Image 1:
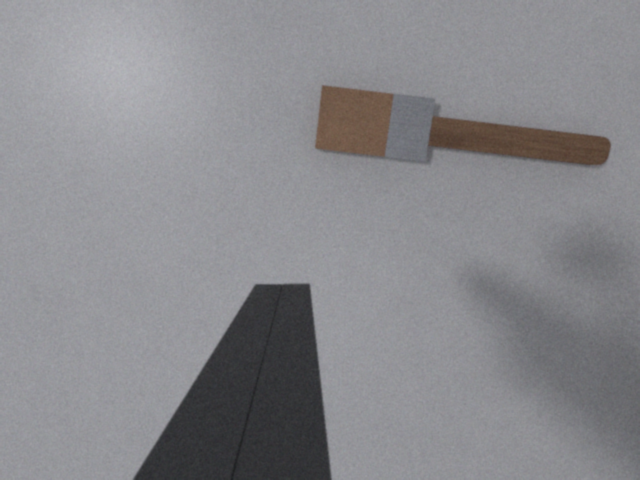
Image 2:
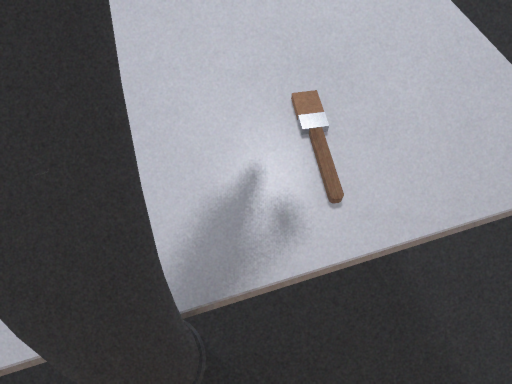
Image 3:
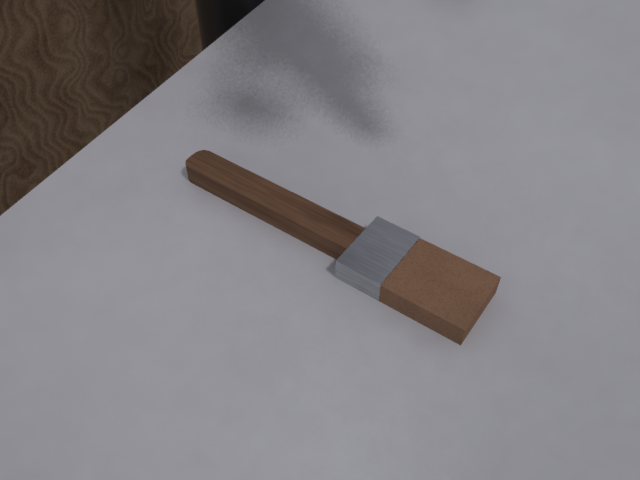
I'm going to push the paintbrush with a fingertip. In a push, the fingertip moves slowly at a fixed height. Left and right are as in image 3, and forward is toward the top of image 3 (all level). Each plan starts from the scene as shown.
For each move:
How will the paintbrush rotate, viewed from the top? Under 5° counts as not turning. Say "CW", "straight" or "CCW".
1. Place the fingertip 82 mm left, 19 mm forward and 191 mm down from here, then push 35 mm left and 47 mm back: CCW
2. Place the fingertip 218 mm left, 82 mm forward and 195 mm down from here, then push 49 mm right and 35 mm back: straight
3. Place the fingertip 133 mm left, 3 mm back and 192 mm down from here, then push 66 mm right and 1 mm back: straight
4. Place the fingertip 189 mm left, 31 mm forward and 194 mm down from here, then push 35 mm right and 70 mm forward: CW
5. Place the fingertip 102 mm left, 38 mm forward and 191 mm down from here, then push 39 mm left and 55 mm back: CCW
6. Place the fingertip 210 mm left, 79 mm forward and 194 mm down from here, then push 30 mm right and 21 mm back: straight
